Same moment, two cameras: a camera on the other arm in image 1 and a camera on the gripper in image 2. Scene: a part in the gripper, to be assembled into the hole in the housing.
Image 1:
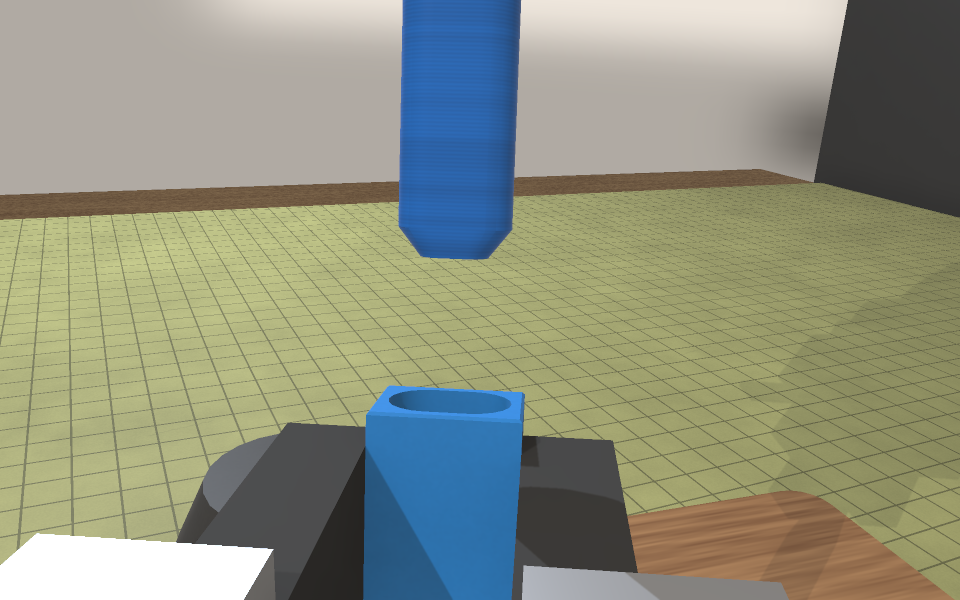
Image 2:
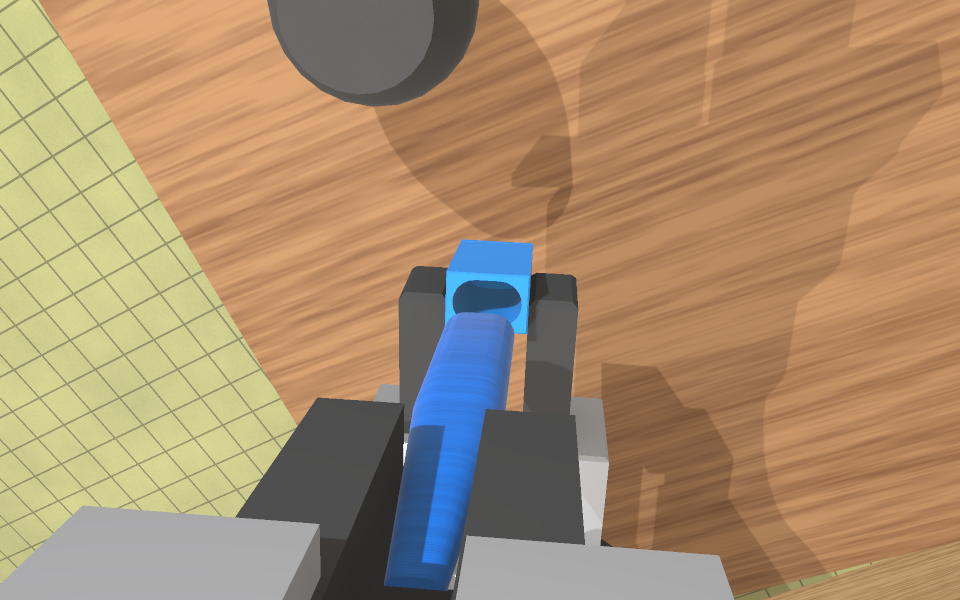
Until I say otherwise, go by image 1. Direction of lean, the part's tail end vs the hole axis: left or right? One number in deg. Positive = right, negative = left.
0
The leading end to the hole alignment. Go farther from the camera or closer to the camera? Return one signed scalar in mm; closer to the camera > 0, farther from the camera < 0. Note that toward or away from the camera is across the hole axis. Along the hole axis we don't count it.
0.0
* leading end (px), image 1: [454, 256]
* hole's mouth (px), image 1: [450, 401]
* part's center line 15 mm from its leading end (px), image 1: [457, 145]
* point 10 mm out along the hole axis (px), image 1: [452, 331]
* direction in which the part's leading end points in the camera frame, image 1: [-0.03, 0.99, 0.14]
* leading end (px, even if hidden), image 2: [480, 328]
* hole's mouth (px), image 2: [486, 303]
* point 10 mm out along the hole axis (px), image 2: [483, 315]
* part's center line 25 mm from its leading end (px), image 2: [470, 368]
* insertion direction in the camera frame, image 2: [0.08, -0.28, 0.96]
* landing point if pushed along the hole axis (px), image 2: [486, 303]
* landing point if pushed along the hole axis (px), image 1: [450, 401]
